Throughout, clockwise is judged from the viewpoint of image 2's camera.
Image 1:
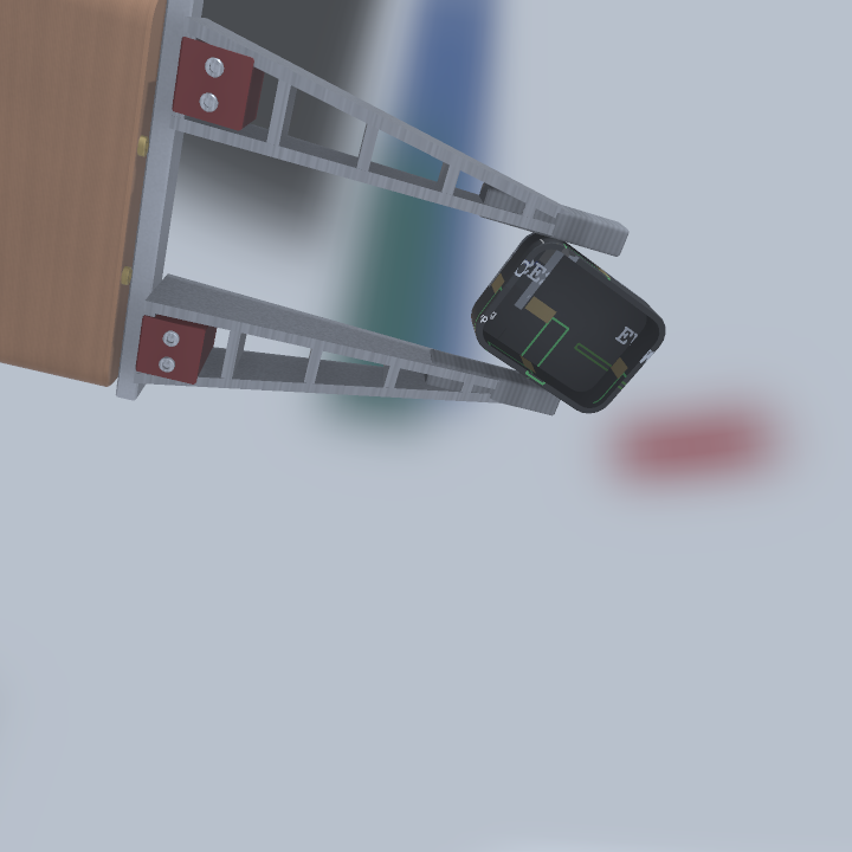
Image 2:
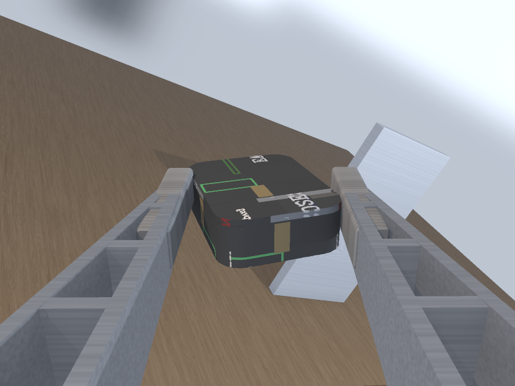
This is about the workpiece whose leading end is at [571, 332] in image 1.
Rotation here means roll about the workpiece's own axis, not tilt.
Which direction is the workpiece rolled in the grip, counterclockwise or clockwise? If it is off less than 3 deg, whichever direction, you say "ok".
Counterclockwise

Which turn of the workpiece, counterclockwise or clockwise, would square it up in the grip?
Clockwise
